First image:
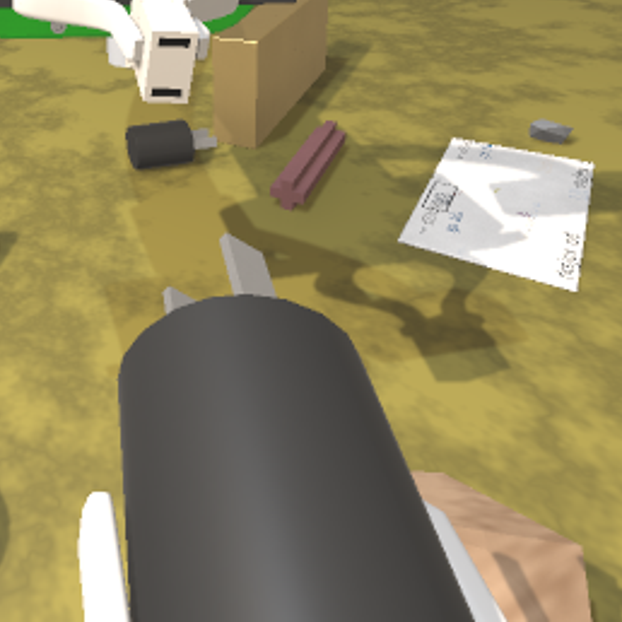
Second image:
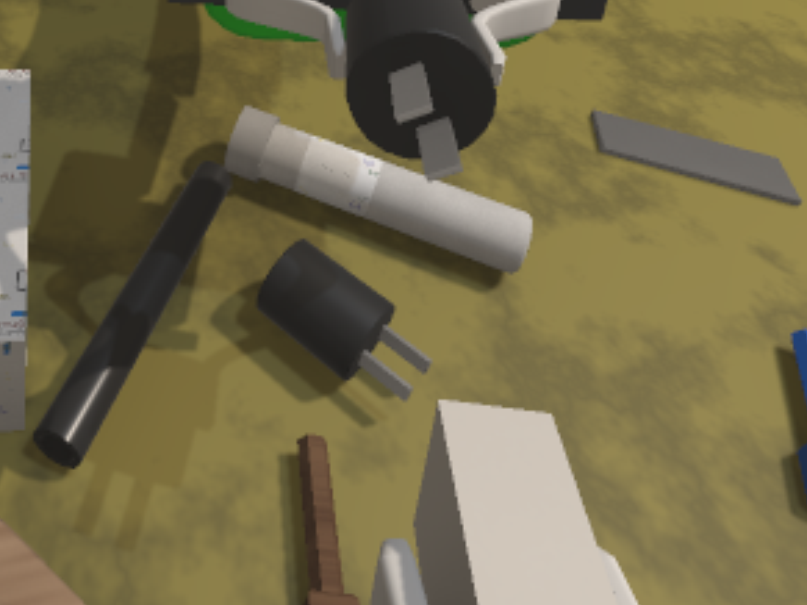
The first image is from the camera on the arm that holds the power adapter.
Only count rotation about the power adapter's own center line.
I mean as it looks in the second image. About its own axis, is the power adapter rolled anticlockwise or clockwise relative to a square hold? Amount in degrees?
30° anticlockwise

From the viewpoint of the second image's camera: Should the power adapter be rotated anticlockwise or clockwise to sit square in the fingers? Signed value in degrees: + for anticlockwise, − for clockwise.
-30

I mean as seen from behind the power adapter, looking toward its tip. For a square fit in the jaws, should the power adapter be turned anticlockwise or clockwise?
Anticlockwise

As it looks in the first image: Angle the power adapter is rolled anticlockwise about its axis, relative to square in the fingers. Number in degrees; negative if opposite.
-30
